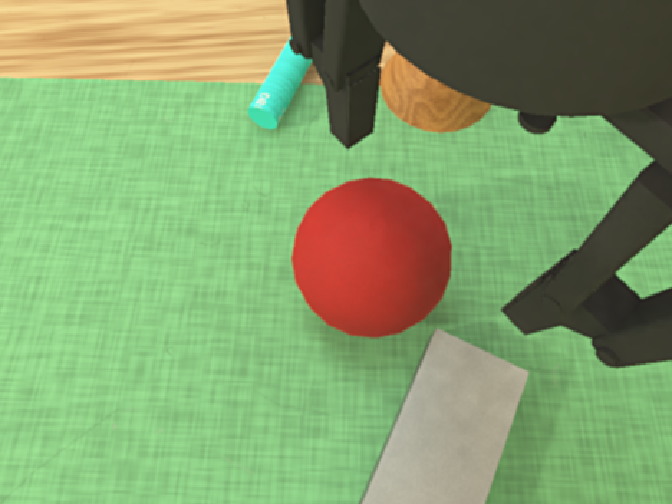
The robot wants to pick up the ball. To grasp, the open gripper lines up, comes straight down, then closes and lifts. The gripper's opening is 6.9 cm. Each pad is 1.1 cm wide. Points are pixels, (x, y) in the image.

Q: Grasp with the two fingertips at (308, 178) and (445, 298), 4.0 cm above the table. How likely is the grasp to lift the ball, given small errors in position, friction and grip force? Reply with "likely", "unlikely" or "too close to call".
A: too close to call
